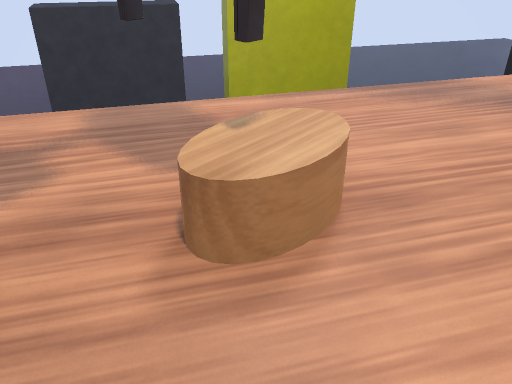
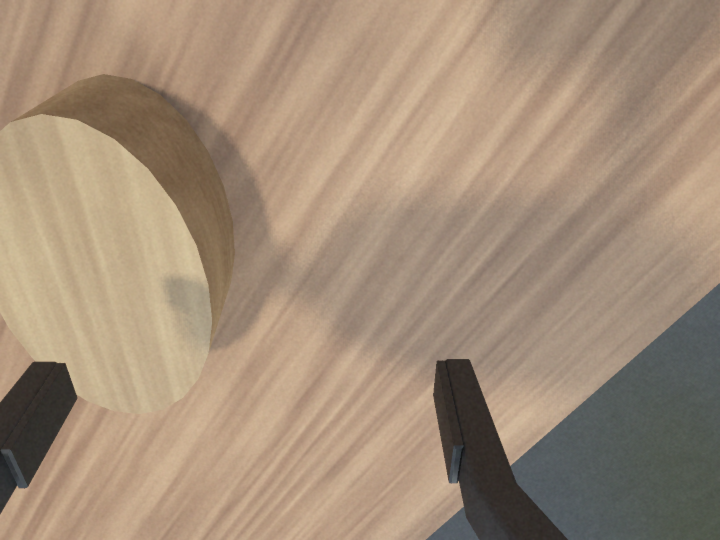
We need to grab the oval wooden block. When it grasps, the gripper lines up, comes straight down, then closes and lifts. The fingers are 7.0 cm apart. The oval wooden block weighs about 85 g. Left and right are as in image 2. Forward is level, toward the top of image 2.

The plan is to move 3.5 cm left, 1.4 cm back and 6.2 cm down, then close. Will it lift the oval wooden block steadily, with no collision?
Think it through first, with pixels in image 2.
Open fingertips: [52, 270] and [288, 269]
Their height above the table: 1.3 cm
Way in: a finger hits the oval wooden block at [4, 303].
Answer: No

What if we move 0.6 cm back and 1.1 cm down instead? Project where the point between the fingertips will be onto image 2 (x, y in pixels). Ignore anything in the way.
[264, 366]

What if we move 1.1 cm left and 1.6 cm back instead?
[212, 437]
